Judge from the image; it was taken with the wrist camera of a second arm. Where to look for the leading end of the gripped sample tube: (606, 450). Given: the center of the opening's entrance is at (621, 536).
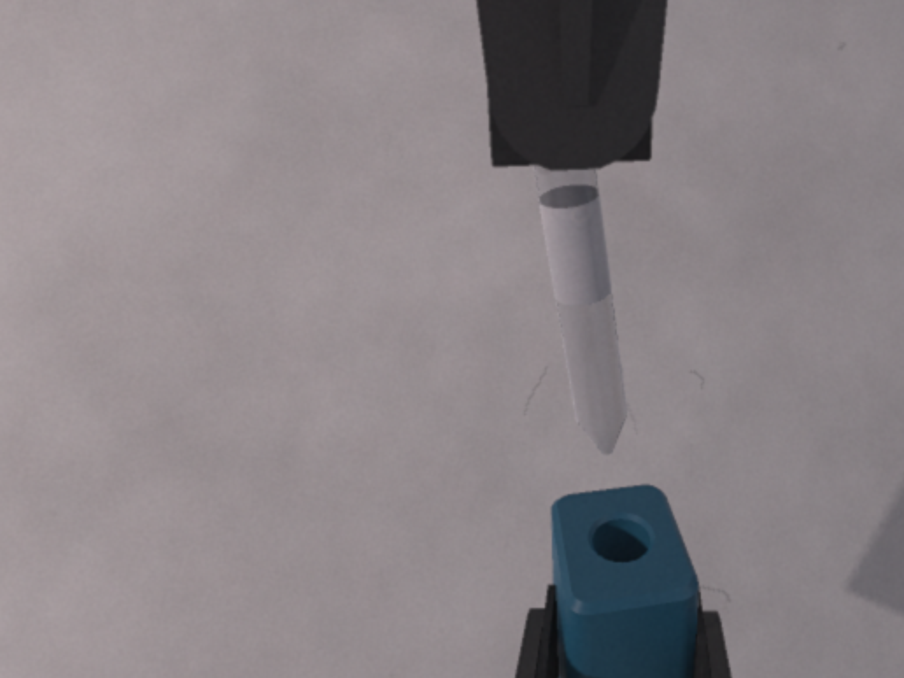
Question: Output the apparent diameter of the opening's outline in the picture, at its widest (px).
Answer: 58 px
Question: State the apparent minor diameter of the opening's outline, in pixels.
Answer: 43 px
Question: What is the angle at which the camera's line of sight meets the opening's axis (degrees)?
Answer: 47 deg
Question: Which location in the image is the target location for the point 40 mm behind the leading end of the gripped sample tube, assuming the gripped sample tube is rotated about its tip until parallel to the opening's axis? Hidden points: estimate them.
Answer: (606, 218)
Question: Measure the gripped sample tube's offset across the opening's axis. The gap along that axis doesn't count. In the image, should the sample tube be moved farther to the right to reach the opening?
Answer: Yes
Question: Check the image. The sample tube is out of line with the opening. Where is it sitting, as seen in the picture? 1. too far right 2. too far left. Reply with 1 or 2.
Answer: 2
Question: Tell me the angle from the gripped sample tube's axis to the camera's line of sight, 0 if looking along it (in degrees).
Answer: 48 deg
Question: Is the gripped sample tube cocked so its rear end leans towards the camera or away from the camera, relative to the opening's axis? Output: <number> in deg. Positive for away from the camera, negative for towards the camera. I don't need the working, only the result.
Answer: -6
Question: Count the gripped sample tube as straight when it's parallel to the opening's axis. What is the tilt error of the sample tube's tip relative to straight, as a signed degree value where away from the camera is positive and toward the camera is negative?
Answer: +6°
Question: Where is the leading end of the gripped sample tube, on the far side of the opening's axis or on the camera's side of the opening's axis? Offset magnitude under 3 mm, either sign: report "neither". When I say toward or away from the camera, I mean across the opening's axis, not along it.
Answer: neither
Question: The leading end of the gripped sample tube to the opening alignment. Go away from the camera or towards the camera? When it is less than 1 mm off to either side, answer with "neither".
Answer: neither
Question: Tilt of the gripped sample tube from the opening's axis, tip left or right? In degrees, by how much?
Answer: right, 7 deg
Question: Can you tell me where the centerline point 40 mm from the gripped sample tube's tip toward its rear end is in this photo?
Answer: (574, 230)
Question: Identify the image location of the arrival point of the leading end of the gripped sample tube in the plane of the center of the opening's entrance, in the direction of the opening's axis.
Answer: (606, 538)
